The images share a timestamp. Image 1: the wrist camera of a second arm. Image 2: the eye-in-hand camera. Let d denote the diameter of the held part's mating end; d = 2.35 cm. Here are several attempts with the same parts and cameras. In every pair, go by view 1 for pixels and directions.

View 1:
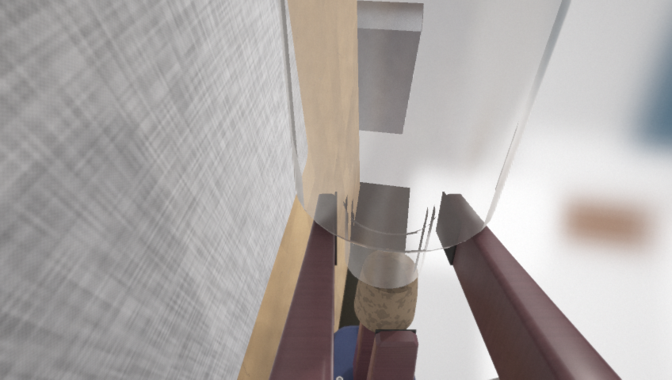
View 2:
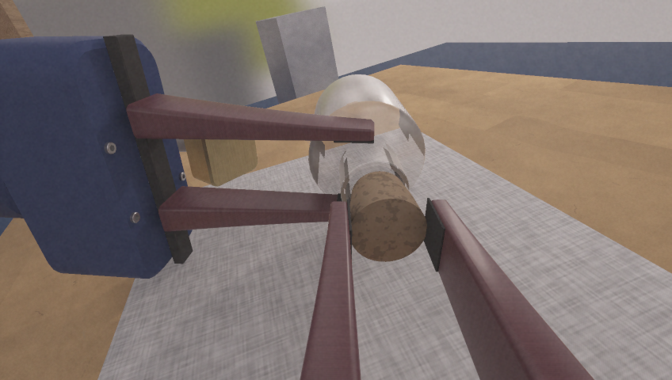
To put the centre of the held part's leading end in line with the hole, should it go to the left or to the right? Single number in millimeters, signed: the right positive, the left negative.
-3.1
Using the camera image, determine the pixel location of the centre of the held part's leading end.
(390, 269)
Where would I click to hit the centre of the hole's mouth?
(383, 256)
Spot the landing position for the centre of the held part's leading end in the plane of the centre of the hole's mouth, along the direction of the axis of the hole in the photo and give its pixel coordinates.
(392, 256)

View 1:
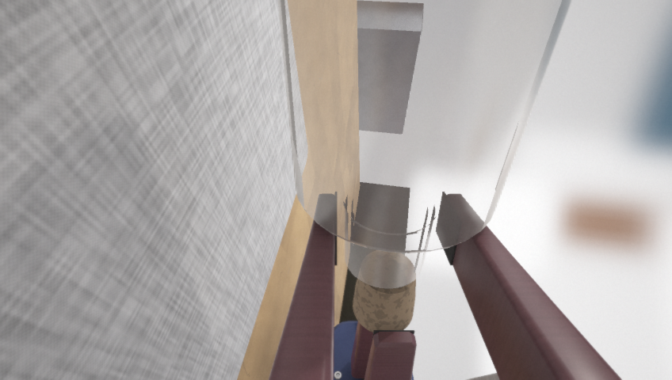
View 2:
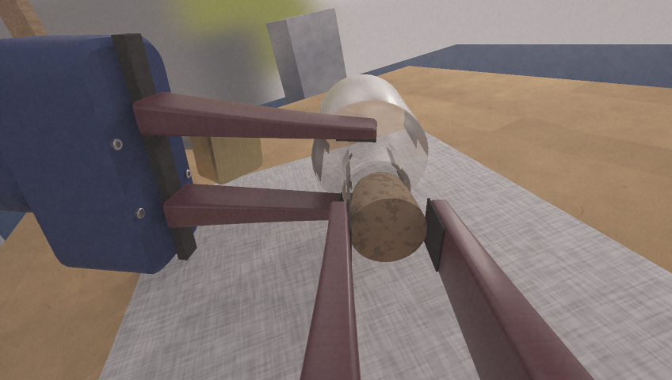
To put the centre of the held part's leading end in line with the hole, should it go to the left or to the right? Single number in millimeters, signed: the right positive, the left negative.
-2.2
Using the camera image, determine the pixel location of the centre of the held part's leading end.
(388, 270)
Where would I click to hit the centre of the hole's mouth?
(383, 256)
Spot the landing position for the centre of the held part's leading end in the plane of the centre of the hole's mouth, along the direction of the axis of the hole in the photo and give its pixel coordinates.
(389, 256)

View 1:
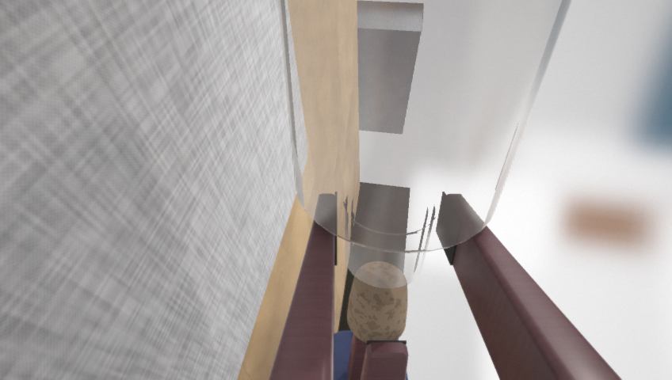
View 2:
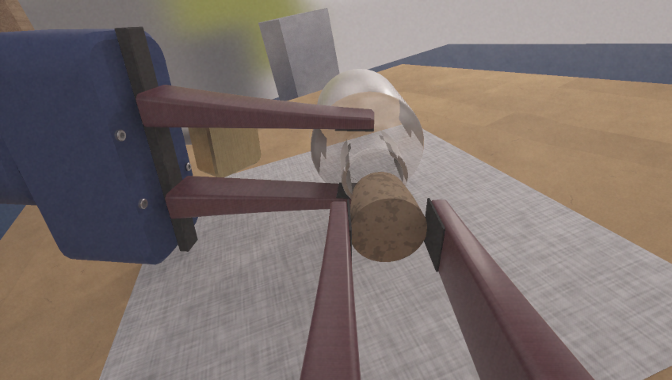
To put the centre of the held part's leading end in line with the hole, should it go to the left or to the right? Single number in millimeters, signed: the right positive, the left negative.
0.0
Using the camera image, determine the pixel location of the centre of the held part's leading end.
(380, 281)
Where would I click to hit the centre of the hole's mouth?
(383, 256)
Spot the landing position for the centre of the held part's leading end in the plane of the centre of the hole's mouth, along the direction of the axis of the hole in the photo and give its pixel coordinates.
(383, 256)

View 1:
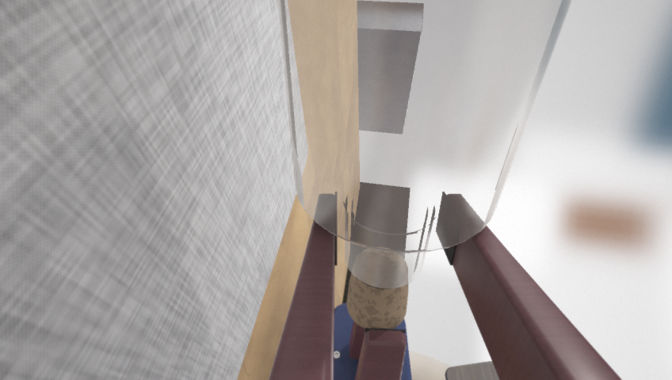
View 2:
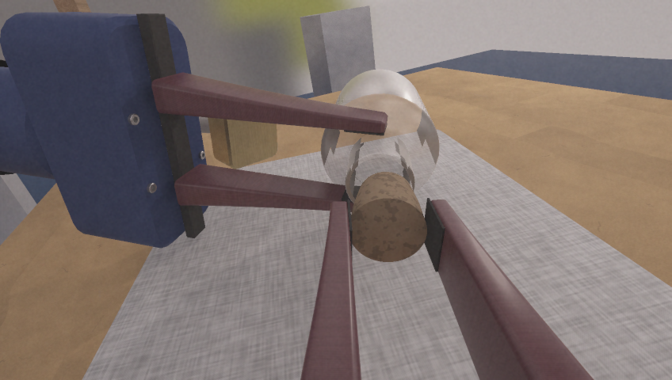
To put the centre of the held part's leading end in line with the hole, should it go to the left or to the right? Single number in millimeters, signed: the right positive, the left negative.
0.6
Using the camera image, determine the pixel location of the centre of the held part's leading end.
(380, 266)
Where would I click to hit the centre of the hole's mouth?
(383, 256)
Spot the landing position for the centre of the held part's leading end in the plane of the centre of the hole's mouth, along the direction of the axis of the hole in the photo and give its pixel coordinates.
(382, 252)

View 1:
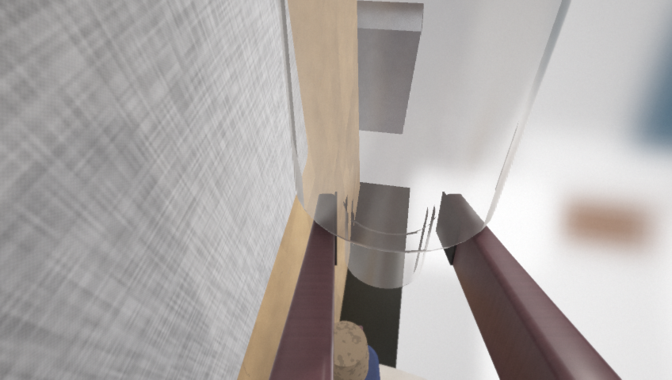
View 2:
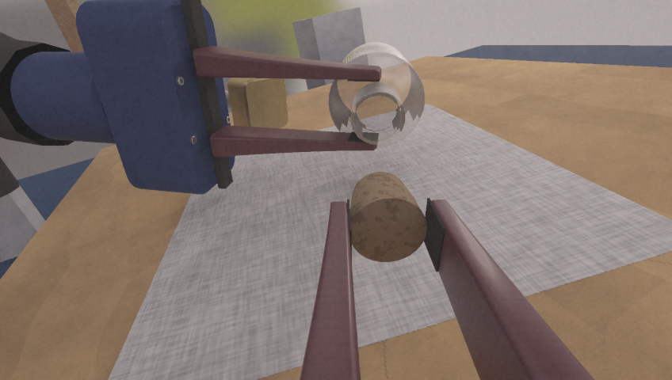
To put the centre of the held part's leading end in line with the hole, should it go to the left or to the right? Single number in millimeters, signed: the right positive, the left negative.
13.0
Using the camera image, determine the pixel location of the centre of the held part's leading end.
(344, 342)
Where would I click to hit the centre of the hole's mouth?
(383, 256)
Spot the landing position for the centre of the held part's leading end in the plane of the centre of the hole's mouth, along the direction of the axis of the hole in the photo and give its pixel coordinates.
(346, 258)
